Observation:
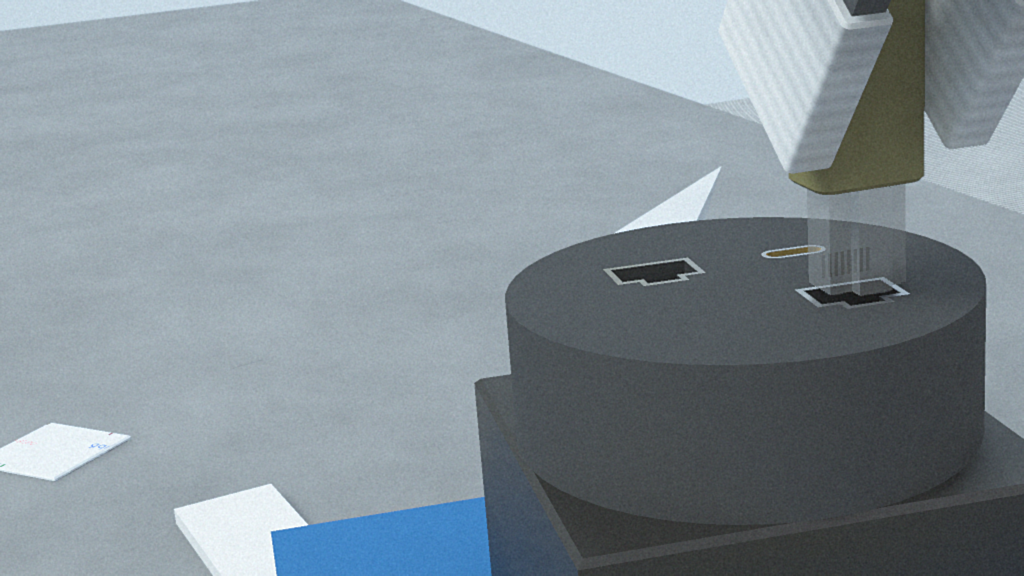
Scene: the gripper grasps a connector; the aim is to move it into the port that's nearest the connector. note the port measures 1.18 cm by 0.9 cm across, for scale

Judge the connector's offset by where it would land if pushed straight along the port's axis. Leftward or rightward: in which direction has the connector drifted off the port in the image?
Rightward
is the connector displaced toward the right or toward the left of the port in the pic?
toward the right
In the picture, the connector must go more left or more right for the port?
More left
